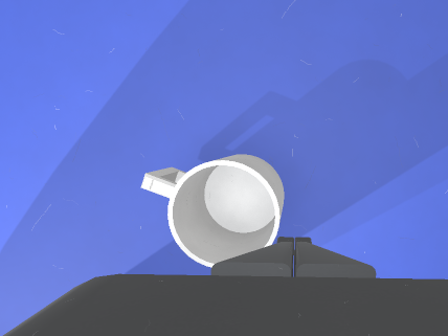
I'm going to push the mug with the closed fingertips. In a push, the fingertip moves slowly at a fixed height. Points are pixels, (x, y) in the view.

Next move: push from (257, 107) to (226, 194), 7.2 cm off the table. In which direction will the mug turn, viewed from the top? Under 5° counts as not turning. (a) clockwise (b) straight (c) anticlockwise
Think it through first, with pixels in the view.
In the view, it goes mostly down.
The center of mass is at (230, 200). Projected to the push's height, it's at (220, 209).
The push's line passes through the center of mass.
Pushing down, through the center of mass, slides it with almost no turn.
Answer: b
